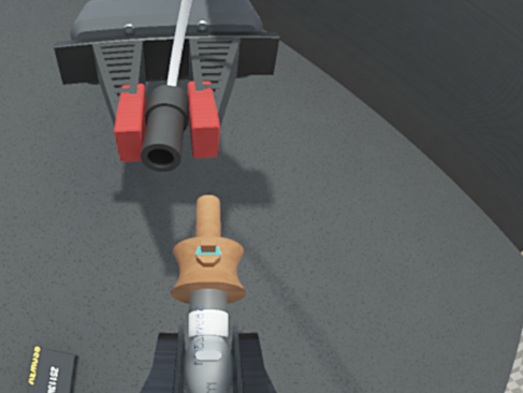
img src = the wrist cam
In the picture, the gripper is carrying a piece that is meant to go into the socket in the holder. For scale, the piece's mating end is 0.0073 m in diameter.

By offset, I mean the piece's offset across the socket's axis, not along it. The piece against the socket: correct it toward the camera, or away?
toward the camera
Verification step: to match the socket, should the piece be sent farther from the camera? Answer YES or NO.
NO
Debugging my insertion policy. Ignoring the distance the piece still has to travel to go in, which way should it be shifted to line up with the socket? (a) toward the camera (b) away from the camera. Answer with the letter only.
a
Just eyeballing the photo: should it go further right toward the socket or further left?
It should go further left.
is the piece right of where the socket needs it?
yes
